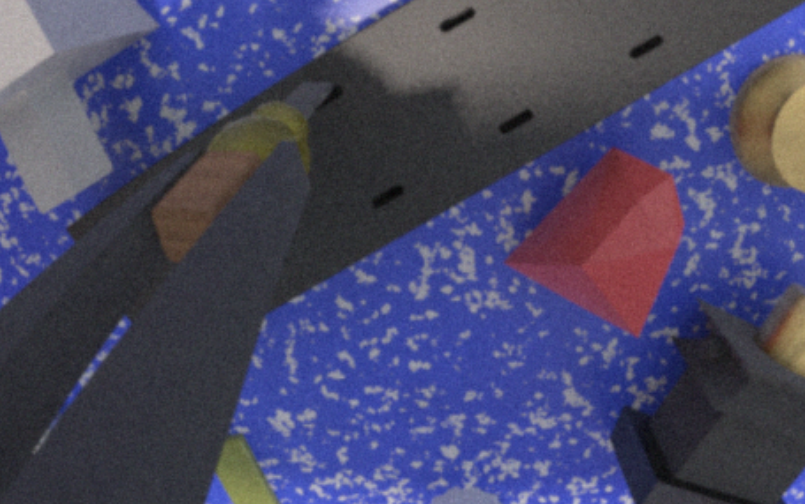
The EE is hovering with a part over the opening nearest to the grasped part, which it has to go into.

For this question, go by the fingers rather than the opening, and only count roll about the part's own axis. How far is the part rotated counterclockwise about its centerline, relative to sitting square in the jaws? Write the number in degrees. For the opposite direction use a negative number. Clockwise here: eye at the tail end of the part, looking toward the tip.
-6
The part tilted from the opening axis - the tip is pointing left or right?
Right
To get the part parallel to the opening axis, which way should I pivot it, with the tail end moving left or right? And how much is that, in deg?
12° right
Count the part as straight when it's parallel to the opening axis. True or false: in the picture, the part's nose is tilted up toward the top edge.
True
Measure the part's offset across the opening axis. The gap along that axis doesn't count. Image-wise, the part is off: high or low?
High
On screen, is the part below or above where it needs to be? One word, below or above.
above
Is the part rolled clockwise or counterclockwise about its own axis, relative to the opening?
Clockwise
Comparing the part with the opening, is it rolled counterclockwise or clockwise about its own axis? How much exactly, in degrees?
26° clockwise
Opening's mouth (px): (325, 98)
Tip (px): (317, 86)
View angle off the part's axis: 32°
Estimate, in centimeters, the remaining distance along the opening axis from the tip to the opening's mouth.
Unclear from nearly end-on: probably 0.00 to 1.10 cm. A look from the side would help.
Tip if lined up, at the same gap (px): (323, 100)
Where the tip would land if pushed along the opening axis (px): (319, 84)
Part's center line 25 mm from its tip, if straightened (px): (293, 107)
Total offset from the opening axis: 0.35 cm
